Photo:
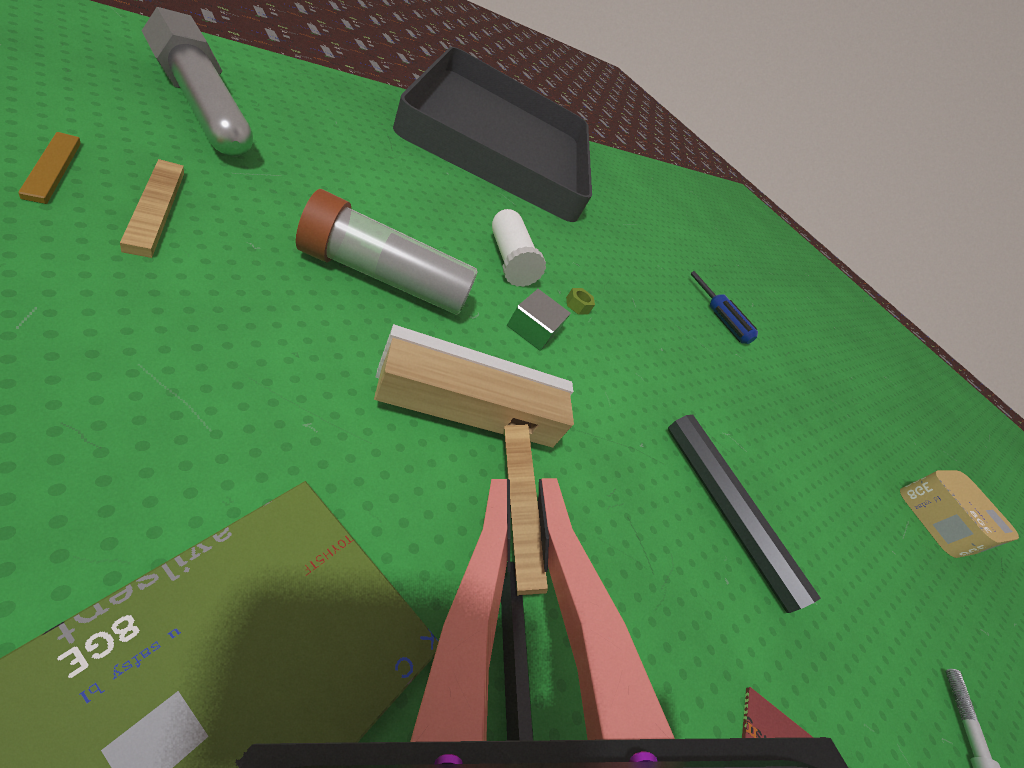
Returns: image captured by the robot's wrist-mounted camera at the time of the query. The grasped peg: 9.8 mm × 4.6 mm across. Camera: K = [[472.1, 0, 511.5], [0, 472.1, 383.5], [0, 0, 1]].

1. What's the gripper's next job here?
Tilt the grasped peg's rear end 3.6° left, pivoting on its tip. Twist it 24.0° clockwise, as seen from its rear end. Shift the grasped peg 2.8 mm right and 0.8 mm closer to the camera. Then push it straight in.

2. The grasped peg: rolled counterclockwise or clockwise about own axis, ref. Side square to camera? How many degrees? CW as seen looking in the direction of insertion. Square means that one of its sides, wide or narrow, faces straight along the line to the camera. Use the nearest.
clockwise, 4.4°

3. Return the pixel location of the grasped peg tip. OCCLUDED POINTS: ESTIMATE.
(516, 428)

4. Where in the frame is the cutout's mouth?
(522, 426)

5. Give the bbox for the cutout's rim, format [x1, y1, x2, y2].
[507, 418, 537, 433]

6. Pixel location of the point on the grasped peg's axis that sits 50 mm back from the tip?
(527, 544)

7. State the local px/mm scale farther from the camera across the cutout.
1.5

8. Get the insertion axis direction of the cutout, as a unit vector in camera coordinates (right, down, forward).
[-0.01, -0.73, 0.68]

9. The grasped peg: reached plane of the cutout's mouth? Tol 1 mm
yes

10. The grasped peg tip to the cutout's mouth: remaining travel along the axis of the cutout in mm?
0.5 mm

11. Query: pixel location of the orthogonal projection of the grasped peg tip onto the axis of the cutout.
(522, 427)

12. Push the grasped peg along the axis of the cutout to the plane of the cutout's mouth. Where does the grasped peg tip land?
(516, 427)
